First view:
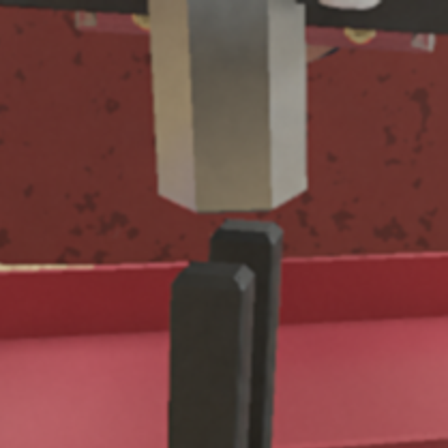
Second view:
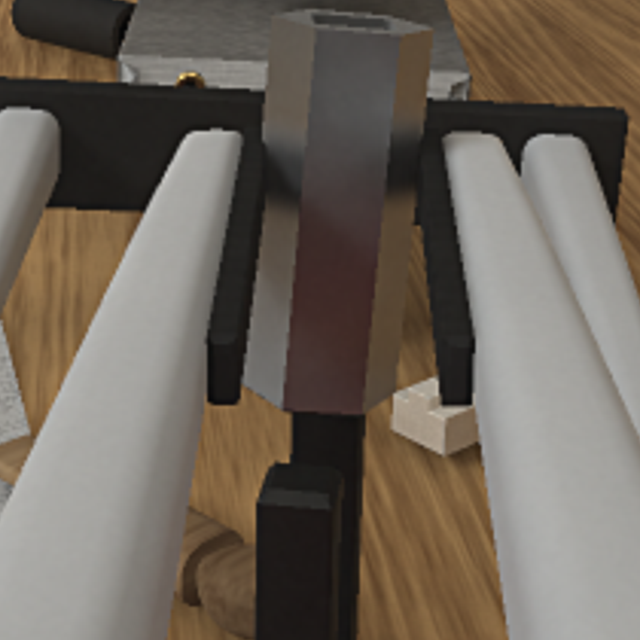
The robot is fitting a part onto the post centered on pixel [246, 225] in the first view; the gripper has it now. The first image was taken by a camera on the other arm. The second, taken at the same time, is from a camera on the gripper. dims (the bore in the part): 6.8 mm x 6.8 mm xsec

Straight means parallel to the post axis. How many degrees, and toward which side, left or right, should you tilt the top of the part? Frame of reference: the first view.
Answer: 4 degrees, right
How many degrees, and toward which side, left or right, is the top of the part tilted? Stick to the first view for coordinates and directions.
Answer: 4 degrees, left
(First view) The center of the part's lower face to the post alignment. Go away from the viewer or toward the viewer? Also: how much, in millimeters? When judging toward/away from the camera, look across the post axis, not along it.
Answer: away, 7.4 mm
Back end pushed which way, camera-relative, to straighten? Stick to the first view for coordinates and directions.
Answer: Away from the camera.
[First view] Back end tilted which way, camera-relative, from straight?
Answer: Toward the camera.
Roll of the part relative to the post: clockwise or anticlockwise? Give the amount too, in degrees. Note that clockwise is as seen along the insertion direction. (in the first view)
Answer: anticlockwise, 11°
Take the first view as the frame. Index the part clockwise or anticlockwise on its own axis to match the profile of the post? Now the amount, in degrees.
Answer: clockwise, 11°
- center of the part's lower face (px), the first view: (232, 194)
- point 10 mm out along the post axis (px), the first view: (251, 118)
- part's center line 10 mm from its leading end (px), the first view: (229, 82)
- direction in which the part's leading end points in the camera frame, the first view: [0.03, 0.88, 0.47]
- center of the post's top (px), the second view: (300, 477)
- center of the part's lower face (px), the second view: (318, 391)
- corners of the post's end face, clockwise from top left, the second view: (274, 459), (336, 465), (328, 496), (263, 490)
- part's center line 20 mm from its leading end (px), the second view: (339, 163)
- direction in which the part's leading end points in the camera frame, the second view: [-0.09, 0.97, 0.22]
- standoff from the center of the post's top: 4.3 mm
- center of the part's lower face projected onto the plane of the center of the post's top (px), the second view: (316, 436)
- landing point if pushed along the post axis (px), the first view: (231, 241)
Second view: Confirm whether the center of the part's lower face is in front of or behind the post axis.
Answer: behind
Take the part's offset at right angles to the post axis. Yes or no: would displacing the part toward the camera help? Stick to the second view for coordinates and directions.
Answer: Yes
